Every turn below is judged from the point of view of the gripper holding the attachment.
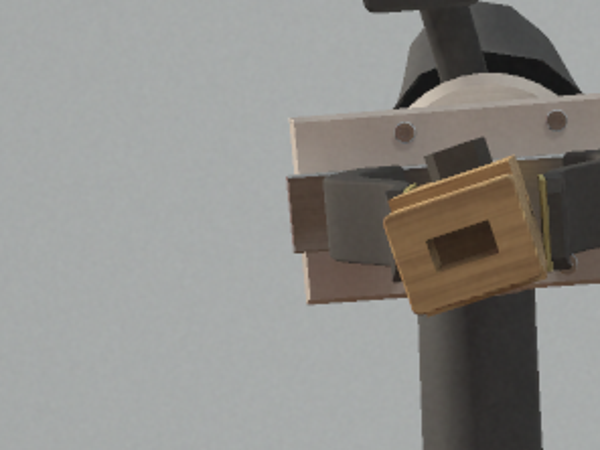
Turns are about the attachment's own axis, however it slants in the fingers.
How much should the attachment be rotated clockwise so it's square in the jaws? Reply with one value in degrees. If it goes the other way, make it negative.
-14
